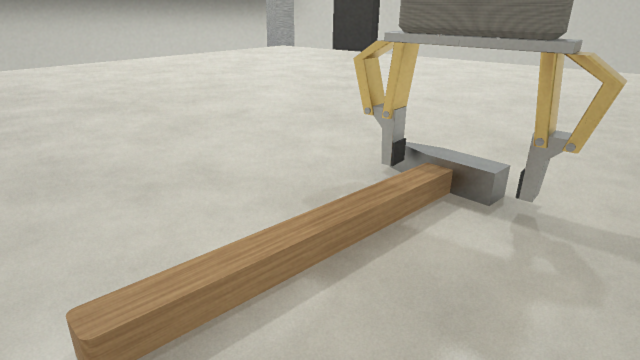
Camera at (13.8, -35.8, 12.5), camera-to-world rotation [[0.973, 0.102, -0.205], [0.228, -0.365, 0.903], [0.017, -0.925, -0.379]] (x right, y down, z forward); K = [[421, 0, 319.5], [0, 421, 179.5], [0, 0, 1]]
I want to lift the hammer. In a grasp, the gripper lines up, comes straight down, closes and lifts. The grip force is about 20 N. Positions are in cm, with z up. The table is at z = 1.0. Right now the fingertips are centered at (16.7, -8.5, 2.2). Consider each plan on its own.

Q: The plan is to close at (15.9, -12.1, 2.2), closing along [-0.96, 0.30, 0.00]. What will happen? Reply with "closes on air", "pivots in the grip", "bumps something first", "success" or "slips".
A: success

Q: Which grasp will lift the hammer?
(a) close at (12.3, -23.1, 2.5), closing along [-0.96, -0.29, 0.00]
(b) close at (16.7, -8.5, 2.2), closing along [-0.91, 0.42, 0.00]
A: (b)

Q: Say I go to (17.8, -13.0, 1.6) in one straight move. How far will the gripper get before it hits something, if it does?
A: About 2.5 cm

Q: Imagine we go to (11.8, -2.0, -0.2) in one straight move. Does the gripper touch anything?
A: Yes.

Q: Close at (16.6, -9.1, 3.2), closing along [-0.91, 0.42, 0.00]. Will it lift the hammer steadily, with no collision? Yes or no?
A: No

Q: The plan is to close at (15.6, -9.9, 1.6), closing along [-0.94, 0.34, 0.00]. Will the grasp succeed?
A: Yes.

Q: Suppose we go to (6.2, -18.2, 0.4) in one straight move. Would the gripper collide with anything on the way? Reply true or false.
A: true

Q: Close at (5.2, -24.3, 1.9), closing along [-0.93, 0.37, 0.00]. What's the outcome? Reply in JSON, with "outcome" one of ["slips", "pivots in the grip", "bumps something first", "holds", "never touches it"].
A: {"outcome": "pivots in the grip"}

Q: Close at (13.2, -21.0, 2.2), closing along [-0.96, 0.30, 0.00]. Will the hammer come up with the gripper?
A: No.

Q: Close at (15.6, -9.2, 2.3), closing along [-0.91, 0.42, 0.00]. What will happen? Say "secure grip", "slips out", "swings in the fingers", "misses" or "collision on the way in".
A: secure grip

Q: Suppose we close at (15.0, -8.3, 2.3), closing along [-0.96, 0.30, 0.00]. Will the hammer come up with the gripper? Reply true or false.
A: false

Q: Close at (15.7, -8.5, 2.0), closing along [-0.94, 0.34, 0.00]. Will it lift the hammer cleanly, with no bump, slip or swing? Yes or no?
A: Yes
